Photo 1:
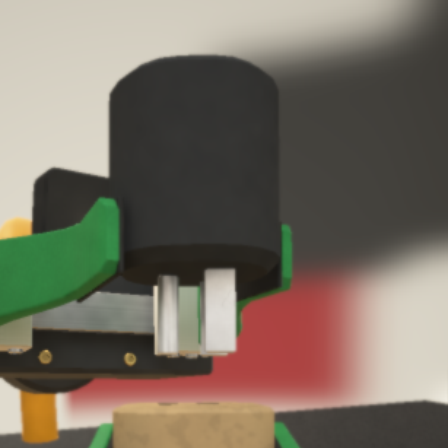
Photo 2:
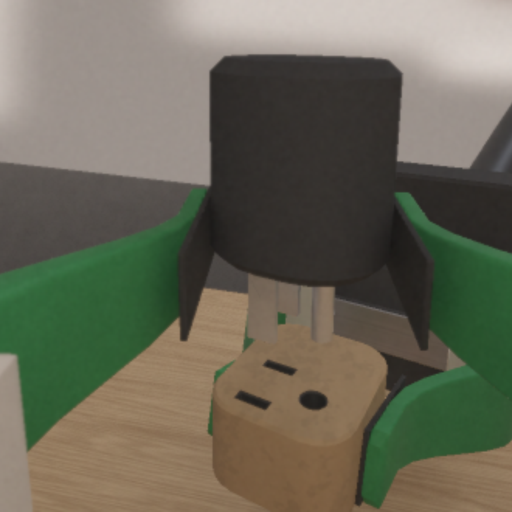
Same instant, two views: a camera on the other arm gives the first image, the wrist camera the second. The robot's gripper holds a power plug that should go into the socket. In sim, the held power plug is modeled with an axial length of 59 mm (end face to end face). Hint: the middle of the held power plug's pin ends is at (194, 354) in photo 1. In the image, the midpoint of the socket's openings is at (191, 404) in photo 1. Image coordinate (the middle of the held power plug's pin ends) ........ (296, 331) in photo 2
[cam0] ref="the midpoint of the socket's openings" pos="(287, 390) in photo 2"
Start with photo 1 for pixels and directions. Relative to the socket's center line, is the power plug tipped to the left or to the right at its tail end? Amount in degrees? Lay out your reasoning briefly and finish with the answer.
Tip at (194, 354)
50 mm back along its center line: (192, 134)
If it were straight, that would be at (192, 134)
The difference has a component of 0.0 px to the left
At about 4.43 px/mm, that's 0.0 / 4.43 = 0.0 mm
Its tail end leans asin(0.0 / 50) = 0° that way
Answer: 0 degrees

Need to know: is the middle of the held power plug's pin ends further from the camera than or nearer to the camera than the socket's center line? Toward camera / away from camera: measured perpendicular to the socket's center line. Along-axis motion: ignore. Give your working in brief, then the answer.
Photo 1: tip at (194, 354), socket at (191, 404)
Photo 2: tip at (296, 331), socket at (287, 390)
Let g be the gap along the axis, d the offset away from photo 1's camera, and s the offset to the right in photo 1
s ≈ 0.7 mm
In photo 1 it looks 11.1 mm out along the axis: 1.0 g + 0.04 d = 11.1
In photo 2 it looks 11.7 mm out along the axis: 0.8 g - 0.53 d + 0.26 s = 11.7
Solving: g = 11.3 mm, d = -4.7 mm
Answer: Nearer

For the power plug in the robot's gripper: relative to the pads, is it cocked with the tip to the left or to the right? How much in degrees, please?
Right, 1 degree

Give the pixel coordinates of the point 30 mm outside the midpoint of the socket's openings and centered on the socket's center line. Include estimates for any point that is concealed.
(190, 276)

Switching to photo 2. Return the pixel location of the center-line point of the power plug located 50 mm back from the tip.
(302, 105)

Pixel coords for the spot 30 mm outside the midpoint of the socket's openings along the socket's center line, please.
(291, 260)

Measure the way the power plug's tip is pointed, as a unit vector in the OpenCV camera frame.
[-0.01, 0.98, 0.20]

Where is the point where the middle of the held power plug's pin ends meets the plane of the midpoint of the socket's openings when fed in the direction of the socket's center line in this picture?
(294, 378)

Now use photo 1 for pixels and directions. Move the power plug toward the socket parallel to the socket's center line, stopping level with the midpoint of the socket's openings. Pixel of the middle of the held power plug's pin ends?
(194, 404)
